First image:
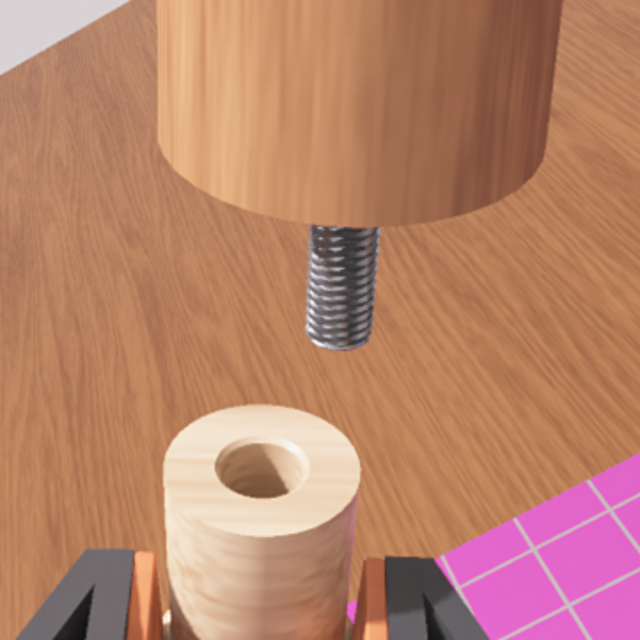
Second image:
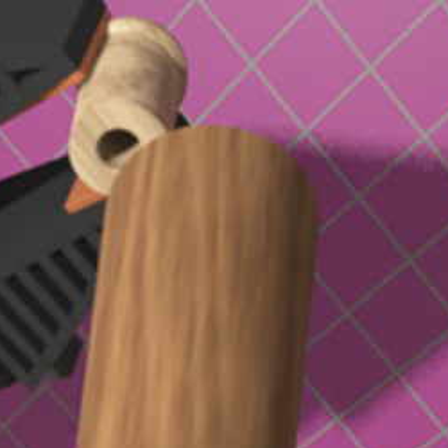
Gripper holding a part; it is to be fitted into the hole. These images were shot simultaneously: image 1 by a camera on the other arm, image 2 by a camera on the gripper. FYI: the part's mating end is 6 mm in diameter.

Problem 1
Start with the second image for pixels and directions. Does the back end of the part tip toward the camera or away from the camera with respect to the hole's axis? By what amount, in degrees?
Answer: 0°
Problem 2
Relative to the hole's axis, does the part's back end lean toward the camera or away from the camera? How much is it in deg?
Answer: 0°
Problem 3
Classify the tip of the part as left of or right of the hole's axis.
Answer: right
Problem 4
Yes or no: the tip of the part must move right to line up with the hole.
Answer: no
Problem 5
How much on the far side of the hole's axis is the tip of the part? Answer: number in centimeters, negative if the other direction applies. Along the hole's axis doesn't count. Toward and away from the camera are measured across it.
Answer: -0.43
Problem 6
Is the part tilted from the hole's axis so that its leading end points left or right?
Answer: right
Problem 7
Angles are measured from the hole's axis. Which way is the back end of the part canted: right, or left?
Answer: It's canted left.
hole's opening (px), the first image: (262, 466)
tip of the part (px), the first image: (338, 332)
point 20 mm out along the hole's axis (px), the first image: (267, 253)
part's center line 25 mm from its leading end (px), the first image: (353, 64)
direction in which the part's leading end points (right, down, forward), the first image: [-0.01, 0.78, 0.63]
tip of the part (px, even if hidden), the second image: (220, 147)
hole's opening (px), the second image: (120, 151)
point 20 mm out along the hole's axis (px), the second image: (108, 227)
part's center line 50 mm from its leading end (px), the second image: (195, 367)
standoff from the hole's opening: 0.33 cm
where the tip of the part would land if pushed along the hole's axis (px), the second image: (220, 135)
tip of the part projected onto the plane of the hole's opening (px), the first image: (336, 362)
